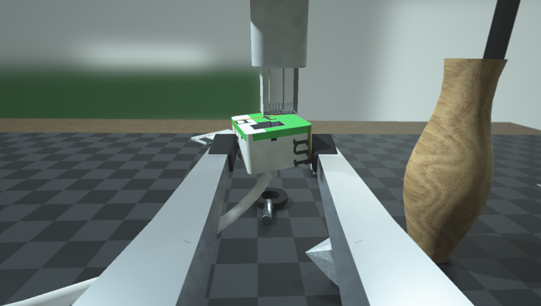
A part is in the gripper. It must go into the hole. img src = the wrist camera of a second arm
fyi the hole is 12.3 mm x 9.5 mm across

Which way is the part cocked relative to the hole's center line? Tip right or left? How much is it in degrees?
left, 3°
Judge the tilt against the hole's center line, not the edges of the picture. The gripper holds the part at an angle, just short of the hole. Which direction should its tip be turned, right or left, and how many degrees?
Right, 3 degrees
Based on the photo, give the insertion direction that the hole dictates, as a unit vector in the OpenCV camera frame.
[0.06, 0.93, 0.35]
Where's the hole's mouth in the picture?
(267, 125)
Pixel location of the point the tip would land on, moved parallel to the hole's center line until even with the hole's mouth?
(279, 134)
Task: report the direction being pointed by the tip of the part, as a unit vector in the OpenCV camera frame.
[0.01, 0.94, 0.35]
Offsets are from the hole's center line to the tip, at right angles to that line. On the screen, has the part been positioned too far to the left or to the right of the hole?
It has been positioned too far to the right.
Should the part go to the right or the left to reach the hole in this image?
The left
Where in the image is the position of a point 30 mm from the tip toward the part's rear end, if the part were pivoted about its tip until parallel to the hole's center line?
(273, 16)
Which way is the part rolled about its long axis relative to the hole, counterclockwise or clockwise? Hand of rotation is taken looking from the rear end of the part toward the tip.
clockwise
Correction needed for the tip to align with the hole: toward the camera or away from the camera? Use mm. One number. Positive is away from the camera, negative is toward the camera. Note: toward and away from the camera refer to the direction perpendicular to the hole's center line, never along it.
13.0
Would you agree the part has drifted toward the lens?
Yes
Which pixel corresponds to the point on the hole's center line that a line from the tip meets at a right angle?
(266, 106)
